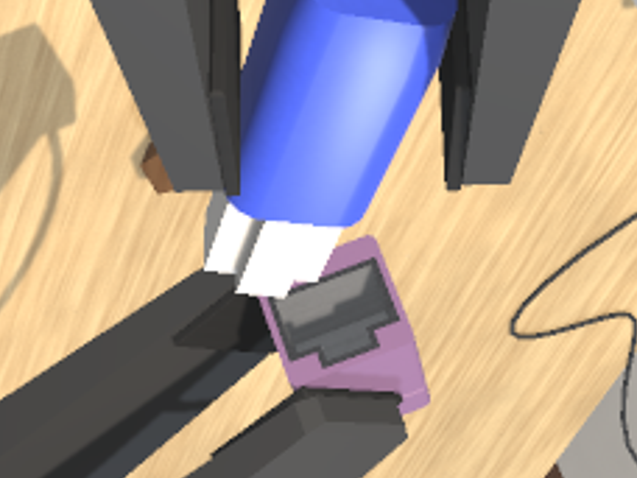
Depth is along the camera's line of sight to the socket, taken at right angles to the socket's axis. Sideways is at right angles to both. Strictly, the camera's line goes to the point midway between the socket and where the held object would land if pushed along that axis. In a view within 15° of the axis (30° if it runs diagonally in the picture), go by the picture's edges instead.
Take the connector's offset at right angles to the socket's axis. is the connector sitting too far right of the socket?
no
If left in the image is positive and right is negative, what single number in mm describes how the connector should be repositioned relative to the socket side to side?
-4.9 mm
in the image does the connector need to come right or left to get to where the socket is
right
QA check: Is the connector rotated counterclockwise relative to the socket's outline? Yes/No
No
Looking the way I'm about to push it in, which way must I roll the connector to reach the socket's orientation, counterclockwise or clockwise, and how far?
Counterclockwise, 18°.
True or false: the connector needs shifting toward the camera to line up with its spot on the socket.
False
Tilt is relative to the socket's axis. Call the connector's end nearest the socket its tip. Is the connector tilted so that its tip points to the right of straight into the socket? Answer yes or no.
no
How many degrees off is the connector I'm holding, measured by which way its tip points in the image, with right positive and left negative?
-24°
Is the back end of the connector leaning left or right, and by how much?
Right, 24°
